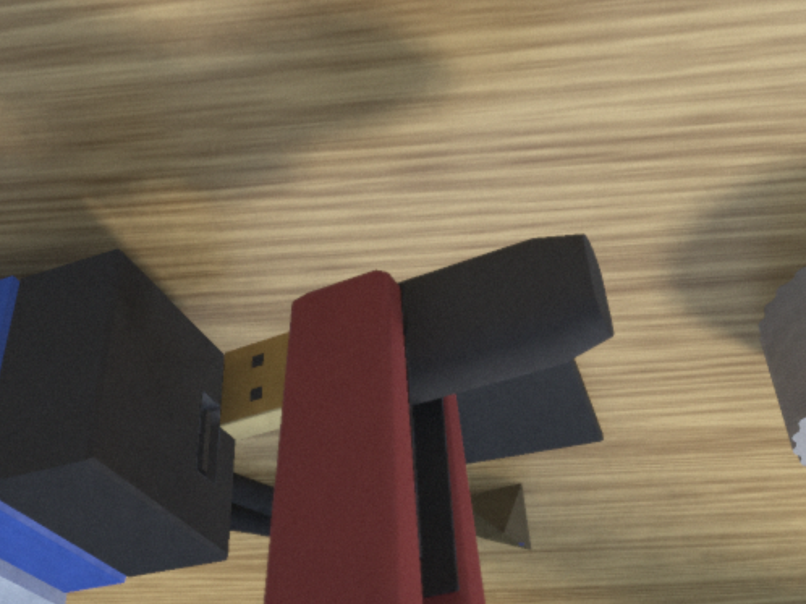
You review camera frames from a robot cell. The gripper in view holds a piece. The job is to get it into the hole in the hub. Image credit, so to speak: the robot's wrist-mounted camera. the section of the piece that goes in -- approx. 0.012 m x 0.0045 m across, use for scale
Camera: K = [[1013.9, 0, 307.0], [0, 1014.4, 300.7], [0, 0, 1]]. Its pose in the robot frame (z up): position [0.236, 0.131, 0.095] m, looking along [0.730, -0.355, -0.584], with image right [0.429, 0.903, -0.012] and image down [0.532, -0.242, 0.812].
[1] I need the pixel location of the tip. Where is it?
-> [229, 396]
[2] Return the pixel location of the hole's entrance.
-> [208, 437]
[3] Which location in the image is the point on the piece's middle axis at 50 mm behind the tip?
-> [589, 287]
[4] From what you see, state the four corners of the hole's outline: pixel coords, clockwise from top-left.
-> [202, 390], [220, 407], [214, 484], [196, 469]
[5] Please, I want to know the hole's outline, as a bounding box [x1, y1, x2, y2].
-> [196, 390, 220, 484]
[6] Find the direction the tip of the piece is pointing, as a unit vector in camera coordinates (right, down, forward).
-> [-0.87, 0.29, 0.39]
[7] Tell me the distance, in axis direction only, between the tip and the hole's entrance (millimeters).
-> 8.2 mm
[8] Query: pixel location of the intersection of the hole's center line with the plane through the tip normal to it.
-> [258, 425]
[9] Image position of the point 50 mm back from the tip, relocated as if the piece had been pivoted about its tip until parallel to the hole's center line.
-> [597, 308]
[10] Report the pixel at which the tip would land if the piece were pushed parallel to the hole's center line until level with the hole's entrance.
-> [178, 408]
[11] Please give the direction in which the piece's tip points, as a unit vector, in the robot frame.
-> [0.07, -1.00, 0.02]
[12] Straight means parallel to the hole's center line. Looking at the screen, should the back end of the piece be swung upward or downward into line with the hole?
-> downward
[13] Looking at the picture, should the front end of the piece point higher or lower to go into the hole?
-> higher
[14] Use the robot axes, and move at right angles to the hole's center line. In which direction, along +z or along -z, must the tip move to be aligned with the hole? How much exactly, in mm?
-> +z, 0.3 mm
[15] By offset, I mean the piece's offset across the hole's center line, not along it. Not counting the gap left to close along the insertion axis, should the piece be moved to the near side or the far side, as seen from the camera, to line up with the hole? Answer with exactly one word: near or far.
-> far
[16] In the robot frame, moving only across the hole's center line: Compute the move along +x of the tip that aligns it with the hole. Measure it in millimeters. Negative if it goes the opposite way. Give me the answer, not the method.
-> 8.6
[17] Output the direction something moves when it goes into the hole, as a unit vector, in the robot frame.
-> [0.00, -1.00, 0.00]
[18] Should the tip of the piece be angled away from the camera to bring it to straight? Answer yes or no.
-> no
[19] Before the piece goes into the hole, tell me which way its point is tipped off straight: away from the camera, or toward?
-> Away
